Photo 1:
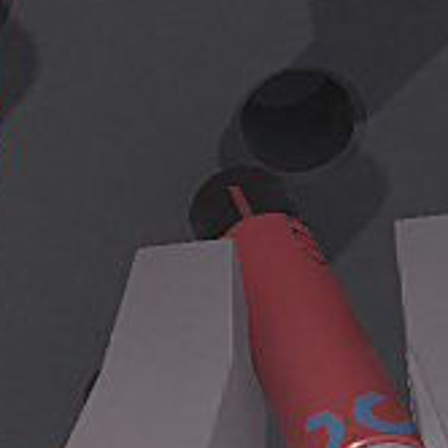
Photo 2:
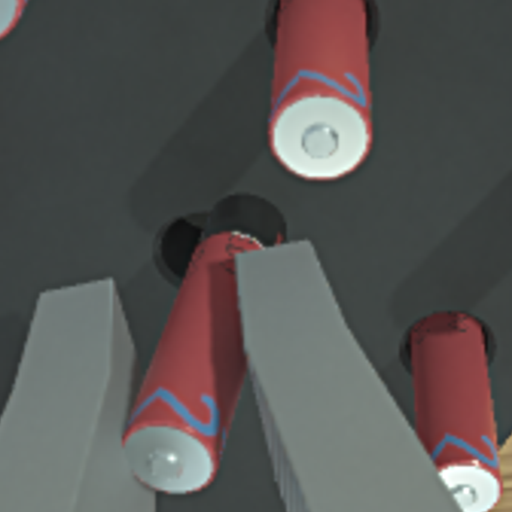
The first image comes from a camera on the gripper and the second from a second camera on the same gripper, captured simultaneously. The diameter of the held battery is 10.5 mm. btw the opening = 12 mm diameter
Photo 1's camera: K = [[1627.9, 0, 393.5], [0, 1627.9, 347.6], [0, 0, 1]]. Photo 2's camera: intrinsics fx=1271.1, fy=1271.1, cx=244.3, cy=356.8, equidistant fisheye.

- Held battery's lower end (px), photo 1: [238, 208]
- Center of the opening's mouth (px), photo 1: [299, 127]
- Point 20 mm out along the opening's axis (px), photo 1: [331, 236]
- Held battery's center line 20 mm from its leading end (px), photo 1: [293, 320]
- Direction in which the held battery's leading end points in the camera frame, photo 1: [-0.33, -0.58, 0.74]
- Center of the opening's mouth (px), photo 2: [203, 254]
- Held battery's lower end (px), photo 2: [248, 226]
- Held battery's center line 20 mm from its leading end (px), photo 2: [215, 319]
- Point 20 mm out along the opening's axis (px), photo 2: [189, 345]
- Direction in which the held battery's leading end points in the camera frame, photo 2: [0.19, -0.63, 0.75]
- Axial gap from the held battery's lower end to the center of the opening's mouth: 3.7 mm
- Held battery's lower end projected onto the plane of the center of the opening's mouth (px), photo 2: [249, 210]
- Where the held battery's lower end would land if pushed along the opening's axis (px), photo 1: [234, 189]
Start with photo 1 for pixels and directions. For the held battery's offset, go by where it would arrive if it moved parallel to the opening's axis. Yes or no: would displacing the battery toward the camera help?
Yes
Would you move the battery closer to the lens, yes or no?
Yes
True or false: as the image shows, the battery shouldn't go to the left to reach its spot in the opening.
True
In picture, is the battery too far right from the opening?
No
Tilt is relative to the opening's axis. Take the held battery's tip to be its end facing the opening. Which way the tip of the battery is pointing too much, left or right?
It points too much to the left.
